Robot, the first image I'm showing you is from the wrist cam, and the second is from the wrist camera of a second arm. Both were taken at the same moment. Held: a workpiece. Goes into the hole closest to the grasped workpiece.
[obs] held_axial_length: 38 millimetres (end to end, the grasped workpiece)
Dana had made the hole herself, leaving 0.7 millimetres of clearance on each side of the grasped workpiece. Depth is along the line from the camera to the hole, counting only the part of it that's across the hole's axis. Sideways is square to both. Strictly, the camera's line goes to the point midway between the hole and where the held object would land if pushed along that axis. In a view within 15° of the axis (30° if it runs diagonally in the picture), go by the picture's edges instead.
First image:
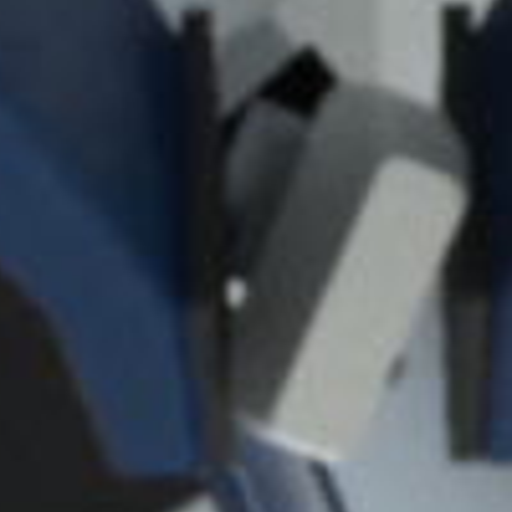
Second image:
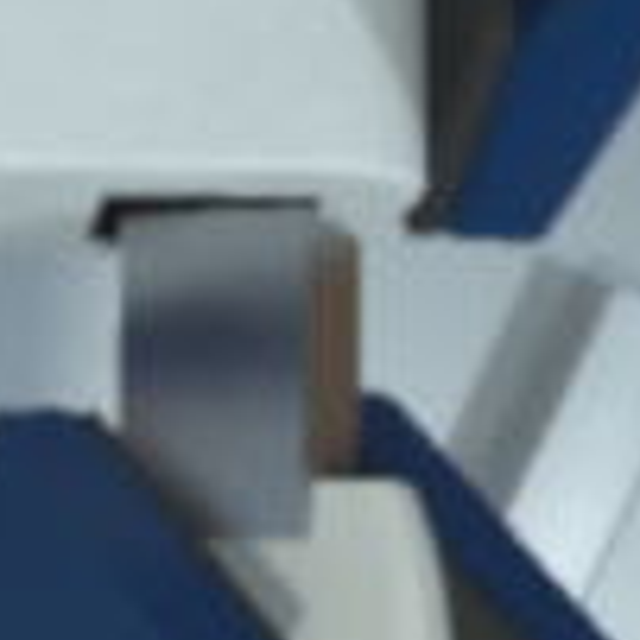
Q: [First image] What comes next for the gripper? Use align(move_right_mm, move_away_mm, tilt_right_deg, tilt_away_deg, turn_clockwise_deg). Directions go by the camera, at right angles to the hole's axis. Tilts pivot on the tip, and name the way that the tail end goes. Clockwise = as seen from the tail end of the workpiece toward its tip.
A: align(1.9, -1.5, -1, 3, 25)
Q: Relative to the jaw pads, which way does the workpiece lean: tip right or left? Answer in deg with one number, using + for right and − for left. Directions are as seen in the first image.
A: -7
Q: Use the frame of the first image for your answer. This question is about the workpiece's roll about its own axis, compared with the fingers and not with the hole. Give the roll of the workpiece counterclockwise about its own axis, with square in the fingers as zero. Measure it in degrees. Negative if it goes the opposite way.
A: -26
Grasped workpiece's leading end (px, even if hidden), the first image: (289, 188)
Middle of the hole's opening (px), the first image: (300, 154)
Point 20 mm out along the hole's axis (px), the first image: (346, 226)
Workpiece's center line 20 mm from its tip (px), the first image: (327, 246)
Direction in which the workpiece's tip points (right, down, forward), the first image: [-0.16, -0.39, 0.91]
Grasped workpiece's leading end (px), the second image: (244, 225)
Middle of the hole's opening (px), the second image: (200, 219)
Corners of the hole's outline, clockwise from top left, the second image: (102, 193), (324, 196), (292, 243), (84, 240)
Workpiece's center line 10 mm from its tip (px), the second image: (239, 419)
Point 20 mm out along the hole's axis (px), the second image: (201, 604)
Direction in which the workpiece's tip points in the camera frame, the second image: [0.03, -1.00, 0.06]
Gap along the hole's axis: 0.5 mm
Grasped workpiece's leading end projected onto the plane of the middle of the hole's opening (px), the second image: (244, 214)
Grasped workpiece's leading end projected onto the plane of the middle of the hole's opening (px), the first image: (288, 186)
